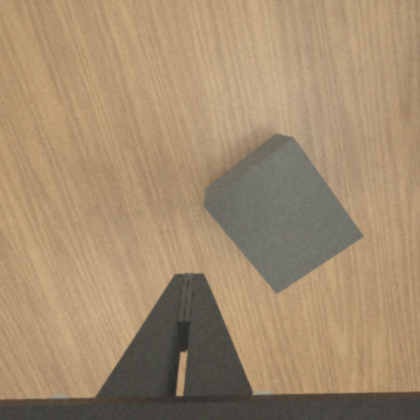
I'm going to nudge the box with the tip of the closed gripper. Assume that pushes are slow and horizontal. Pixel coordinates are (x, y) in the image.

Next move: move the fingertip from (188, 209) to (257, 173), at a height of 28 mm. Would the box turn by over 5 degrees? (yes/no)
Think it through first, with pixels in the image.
In the image, it goes mostly right.
The center of mass is at (276, 209).
The push's line passes above the center of mass.
Pushing right, above the center of mass, turns it clockwise.
Answer: yes
